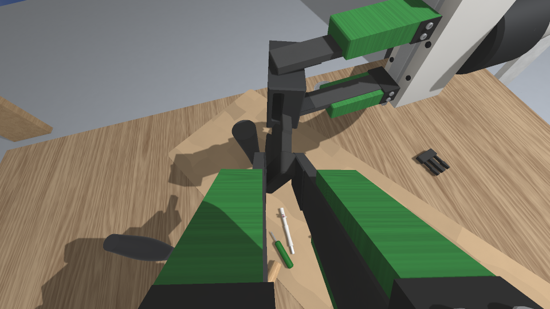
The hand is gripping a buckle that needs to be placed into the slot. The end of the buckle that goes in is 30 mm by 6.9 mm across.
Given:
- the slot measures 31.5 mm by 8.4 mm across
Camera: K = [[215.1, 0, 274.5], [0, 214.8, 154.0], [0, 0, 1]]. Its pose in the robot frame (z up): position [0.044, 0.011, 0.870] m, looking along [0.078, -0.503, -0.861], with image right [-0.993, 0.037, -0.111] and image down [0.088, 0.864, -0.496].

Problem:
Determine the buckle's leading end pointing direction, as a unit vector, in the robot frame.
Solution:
[-0.07, -1.00, -0.02]

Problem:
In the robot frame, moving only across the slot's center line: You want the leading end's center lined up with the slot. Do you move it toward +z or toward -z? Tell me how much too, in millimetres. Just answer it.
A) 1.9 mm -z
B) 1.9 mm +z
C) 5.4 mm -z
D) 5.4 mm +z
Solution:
C

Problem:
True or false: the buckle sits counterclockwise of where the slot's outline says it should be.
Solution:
False.

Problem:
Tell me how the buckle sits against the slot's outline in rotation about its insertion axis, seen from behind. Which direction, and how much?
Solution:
Clockwise, 22 degrees

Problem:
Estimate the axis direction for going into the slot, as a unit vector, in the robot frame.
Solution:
[-0.04, -1.00, -0.02]

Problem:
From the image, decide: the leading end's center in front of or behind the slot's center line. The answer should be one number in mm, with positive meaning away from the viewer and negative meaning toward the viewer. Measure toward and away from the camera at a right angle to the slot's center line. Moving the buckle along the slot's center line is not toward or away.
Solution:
-5.4

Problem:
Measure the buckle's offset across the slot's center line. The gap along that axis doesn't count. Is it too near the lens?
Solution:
Yes

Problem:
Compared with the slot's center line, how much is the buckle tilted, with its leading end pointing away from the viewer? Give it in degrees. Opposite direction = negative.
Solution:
0

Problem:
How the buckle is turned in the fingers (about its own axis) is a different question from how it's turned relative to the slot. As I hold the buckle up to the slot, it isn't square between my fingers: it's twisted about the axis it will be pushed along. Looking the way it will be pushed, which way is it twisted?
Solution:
Clockwise

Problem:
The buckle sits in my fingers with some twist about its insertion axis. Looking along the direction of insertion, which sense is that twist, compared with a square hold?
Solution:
Clockwise

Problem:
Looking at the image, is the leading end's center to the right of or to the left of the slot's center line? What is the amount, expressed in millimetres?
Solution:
right, 0.4 mm

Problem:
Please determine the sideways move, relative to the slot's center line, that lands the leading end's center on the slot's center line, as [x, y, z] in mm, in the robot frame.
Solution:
[0.9, 0.1, -5.4]

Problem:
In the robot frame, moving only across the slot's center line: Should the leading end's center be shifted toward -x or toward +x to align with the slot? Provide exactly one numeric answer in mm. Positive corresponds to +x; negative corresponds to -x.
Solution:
0.9

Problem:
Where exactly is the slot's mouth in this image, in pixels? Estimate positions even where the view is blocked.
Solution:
(277, 108)

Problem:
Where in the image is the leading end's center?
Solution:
(278, 126)

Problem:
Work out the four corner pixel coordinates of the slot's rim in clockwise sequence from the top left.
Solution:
(273, 93), (284, 93), (281, 121), (271, 121)

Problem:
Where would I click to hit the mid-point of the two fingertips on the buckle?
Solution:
(278, 168)

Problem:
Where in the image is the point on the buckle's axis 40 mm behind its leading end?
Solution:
(276, 178)

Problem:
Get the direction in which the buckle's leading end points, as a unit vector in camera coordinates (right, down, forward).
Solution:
[0.03, -0.86, 0.51]

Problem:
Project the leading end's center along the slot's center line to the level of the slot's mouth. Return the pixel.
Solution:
(277, 103)

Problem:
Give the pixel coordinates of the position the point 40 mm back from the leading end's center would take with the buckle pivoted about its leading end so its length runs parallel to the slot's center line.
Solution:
(278, 178)
